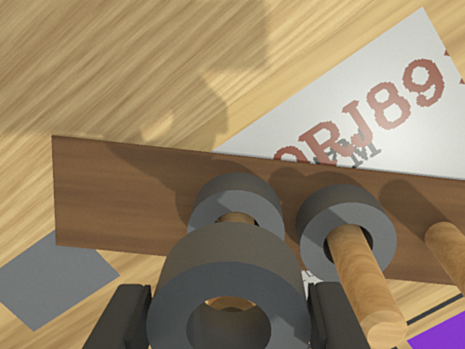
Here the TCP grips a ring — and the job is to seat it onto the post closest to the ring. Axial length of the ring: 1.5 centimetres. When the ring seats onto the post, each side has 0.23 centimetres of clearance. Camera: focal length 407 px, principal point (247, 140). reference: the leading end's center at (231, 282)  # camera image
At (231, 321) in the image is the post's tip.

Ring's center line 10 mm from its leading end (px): (229, 313)
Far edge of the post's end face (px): (230, 335)
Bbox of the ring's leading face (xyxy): [161, 220, 302, 338]
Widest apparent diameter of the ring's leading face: 140 px
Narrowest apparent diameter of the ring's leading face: 116 px
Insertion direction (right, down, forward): [0.00, -0.33, 0.95]
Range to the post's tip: 11.0 cm
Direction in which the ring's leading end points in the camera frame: [0.00, -0.33, 0.95]
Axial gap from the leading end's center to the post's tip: 1.0 mm
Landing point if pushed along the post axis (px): (231, 280)

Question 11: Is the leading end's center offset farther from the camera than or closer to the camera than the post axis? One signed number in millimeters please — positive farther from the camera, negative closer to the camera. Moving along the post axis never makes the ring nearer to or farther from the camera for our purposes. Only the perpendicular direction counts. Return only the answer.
-12.2

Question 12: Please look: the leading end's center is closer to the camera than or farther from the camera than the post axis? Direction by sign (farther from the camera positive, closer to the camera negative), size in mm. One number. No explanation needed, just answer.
-12.2

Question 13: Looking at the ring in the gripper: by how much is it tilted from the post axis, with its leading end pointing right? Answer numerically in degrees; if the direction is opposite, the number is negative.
0

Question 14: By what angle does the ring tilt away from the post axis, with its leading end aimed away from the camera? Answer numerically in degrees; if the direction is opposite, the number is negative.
0
